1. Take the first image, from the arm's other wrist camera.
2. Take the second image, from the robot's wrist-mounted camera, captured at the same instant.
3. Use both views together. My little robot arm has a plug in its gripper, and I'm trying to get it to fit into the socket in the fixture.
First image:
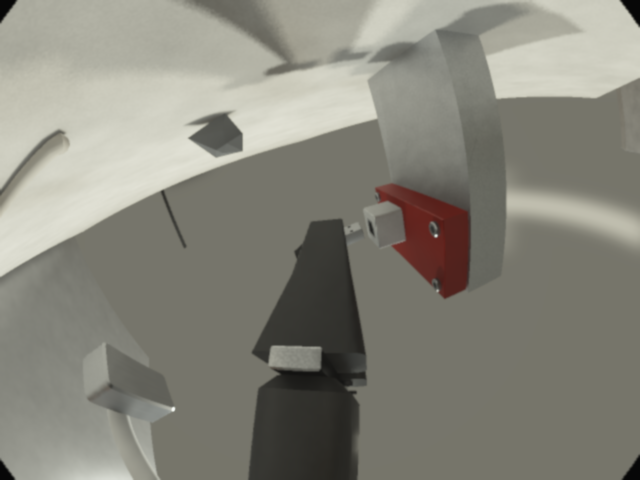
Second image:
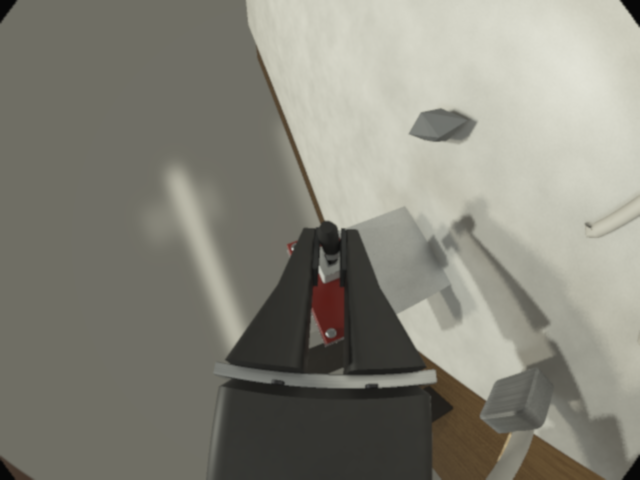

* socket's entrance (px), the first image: [371, 227]
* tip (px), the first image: [360, 229]
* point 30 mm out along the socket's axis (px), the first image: [320, 243]
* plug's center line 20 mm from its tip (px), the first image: [327, 243]
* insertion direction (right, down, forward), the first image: [0.96, -0.29, 0.02]
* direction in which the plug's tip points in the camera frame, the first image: [0.92, -0.39, -0.02]
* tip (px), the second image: [333, 253]
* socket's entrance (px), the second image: [331, 257]
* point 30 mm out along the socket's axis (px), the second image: [332, 237]
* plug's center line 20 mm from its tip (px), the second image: [330, 241]
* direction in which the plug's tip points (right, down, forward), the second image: [0.13, 0.38, 0.91]
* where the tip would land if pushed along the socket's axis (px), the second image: [332, 257]
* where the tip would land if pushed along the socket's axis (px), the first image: [370, 226]
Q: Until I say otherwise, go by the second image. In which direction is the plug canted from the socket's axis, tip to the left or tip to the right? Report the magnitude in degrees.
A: right, 6°
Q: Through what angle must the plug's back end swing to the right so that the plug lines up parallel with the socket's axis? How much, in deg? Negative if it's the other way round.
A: 6
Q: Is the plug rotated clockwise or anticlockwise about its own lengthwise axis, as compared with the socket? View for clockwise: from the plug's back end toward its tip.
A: clockwise
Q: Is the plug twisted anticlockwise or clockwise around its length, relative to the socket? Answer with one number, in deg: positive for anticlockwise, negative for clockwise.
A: -25
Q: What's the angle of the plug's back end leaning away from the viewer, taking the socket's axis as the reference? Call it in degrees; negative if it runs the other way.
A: -3
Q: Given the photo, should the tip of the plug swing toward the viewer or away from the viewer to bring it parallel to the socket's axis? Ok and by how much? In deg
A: toward, 3°
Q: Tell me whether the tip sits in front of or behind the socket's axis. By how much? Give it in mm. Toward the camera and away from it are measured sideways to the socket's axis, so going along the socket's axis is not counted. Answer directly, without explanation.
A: behind, 0.4 mm
